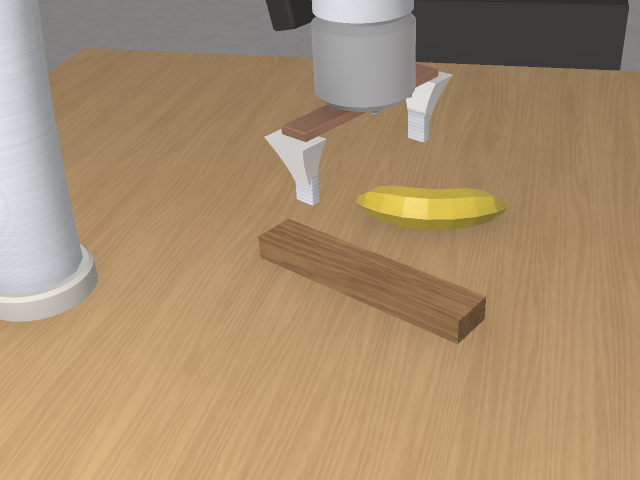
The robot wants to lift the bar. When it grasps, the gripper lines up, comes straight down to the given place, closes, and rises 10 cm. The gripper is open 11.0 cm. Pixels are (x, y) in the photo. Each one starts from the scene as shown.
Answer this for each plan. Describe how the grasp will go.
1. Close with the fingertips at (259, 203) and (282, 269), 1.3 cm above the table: It slips out as the fingers close.
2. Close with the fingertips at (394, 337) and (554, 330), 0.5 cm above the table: A finger catches its edge, and pushes it aside.
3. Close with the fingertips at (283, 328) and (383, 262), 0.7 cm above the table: It's held firmly, and lifts cleanly.
